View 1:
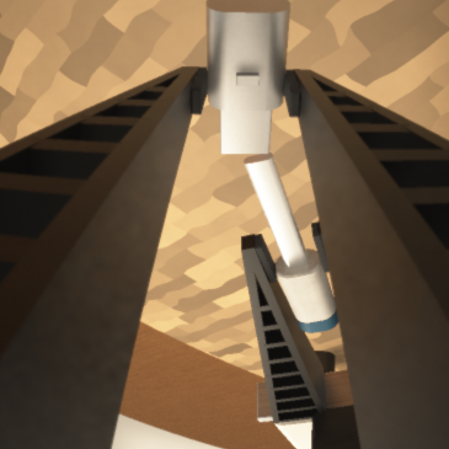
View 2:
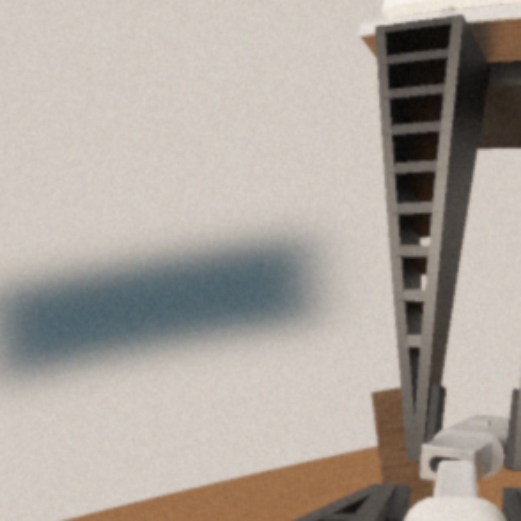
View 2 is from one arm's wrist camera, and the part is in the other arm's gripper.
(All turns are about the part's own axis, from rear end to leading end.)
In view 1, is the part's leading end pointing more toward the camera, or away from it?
away
